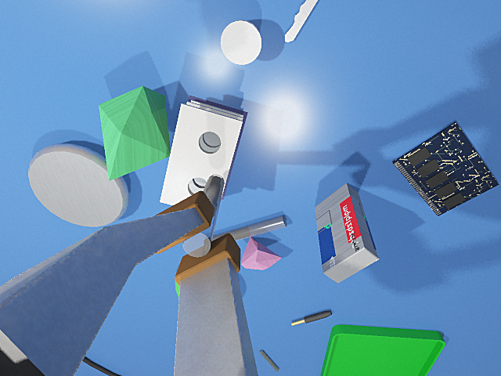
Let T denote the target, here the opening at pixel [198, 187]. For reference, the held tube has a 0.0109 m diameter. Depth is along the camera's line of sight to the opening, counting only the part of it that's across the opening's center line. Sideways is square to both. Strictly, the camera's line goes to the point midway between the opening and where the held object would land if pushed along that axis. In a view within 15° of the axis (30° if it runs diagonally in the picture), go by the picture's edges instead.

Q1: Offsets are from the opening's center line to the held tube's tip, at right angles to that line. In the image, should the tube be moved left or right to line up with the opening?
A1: Left
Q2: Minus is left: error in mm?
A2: 9.2 mm
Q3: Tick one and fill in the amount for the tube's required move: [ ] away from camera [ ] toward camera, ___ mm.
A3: Away from camera, 11.7 mm
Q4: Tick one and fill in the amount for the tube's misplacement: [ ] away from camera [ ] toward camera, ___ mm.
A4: Toward camera, 11.7 mm
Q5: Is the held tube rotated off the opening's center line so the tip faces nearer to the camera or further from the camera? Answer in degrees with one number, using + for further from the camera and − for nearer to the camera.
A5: 0
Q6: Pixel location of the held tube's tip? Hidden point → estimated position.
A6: (216, 182)
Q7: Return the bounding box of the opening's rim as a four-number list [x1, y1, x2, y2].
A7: [187, 177, 209, 197]
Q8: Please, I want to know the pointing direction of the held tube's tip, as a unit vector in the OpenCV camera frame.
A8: [-0.01, -0.31, 0.95]
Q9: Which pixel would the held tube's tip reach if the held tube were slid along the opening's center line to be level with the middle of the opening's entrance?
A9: (217, 177)
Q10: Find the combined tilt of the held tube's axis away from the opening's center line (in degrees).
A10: 0°
